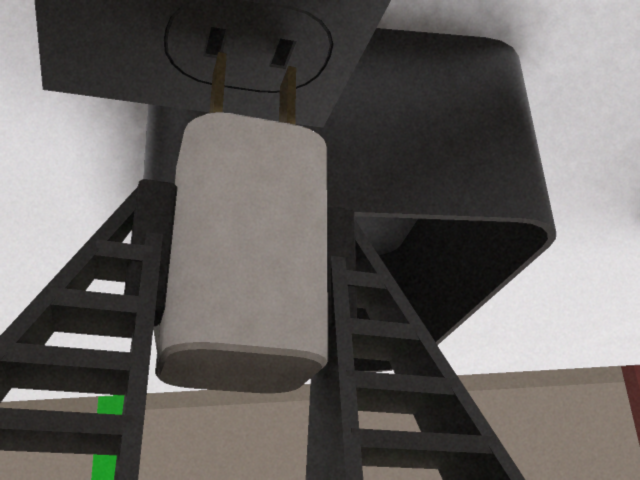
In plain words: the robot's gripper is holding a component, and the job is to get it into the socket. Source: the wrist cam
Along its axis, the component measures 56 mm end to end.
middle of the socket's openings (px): (249, 48)
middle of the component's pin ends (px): (254, 69)
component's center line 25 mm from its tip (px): (248, 188)
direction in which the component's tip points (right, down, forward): [0.00, -0.90, 0.43]
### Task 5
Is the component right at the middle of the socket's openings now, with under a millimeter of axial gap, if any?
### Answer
no
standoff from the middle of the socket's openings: 5.3 mm
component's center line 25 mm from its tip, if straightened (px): (255, 189)
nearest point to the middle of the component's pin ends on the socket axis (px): (249, 71)
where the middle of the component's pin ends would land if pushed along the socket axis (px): (254, 46)
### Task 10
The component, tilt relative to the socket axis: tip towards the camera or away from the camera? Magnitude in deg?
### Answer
1 degree away
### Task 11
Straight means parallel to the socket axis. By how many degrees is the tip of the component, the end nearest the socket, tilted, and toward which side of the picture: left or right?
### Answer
3° to the right
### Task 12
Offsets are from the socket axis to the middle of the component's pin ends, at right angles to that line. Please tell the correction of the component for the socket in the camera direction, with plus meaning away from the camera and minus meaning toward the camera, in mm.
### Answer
+0.7 mm
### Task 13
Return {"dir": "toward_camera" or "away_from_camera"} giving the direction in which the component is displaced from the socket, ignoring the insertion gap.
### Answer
{"dir": "toward_camera"}
